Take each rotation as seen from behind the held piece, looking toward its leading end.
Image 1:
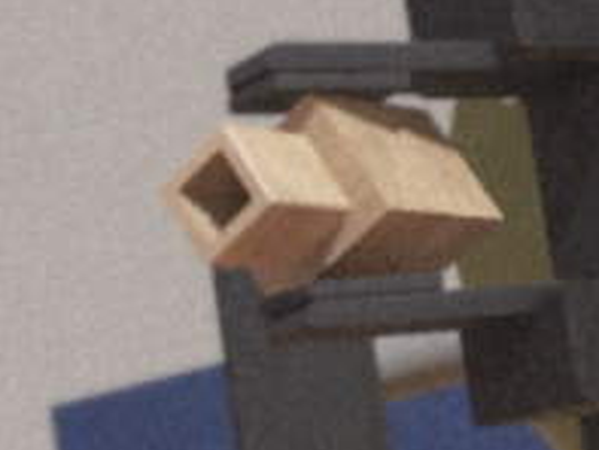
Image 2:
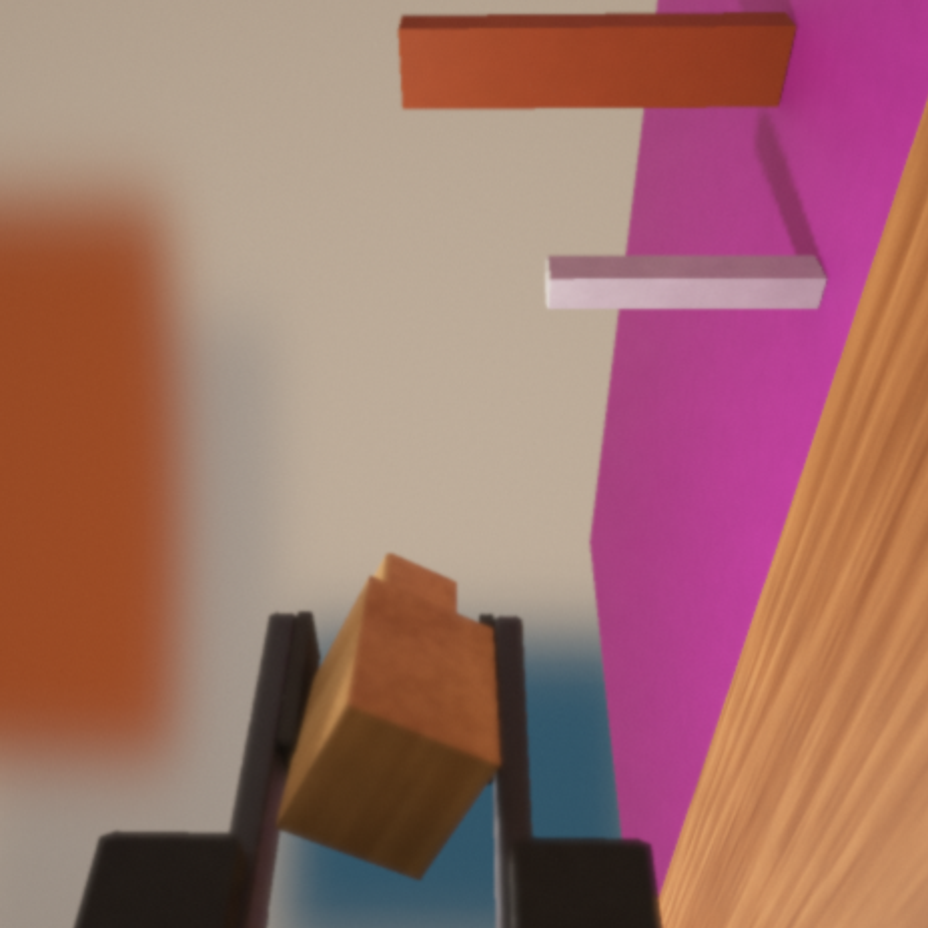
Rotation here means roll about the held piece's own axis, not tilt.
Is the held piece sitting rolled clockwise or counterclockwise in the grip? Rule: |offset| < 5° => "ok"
clockwise
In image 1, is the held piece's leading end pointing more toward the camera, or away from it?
toward
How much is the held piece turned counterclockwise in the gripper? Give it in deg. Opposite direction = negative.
-26
